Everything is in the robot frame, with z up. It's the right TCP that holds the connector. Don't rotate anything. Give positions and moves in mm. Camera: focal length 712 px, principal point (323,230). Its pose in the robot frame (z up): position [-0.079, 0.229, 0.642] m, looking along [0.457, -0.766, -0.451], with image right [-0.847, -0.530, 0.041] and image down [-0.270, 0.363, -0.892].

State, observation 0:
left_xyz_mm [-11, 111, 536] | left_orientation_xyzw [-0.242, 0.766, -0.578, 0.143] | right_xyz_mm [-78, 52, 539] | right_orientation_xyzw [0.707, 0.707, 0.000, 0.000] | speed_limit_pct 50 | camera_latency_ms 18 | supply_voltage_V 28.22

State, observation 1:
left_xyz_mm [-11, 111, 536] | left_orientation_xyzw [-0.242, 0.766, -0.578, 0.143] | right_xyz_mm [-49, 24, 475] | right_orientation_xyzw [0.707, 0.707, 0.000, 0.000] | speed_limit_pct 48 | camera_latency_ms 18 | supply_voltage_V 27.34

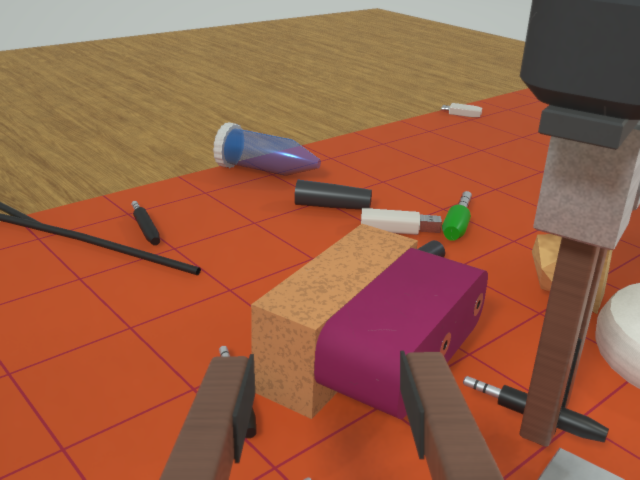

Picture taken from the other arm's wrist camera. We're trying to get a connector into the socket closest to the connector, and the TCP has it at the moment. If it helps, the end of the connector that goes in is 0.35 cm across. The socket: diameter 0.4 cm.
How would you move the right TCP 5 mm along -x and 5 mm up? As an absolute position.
[-54, 24, 480]
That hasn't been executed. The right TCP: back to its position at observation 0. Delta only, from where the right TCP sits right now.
[-29, 28, 64]
